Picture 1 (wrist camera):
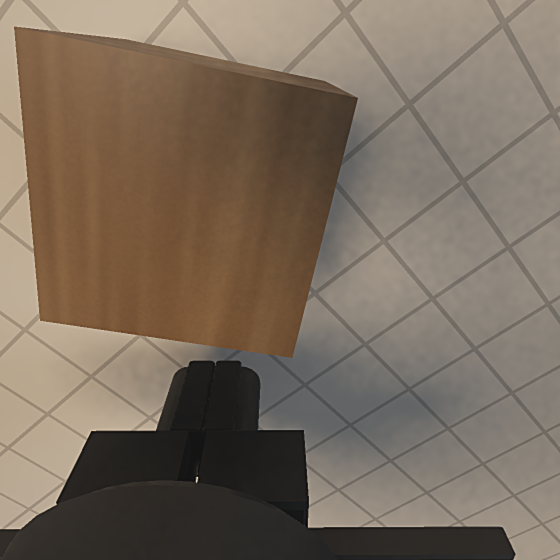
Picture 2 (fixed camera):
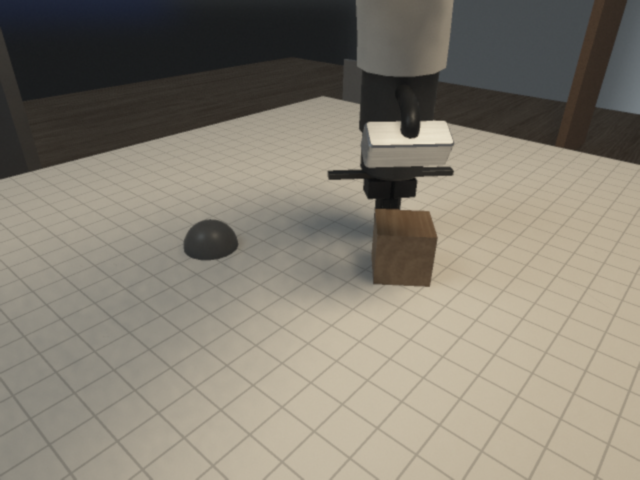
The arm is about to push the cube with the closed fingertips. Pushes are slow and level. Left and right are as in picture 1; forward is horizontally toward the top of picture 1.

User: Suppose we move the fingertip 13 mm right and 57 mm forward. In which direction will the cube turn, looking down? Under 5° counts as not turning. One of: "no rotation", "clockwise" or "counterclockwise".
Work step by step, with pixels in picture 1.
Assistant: The push goes from (217, 381) to (253, 193).
In picture 1, it goes mostly up.
The center of mass is at (201, 184).
The push's line passes right of the center of mass.
Pushing up, right of the center of mass, turns it counterclockwise.
Answer: counterclockwise
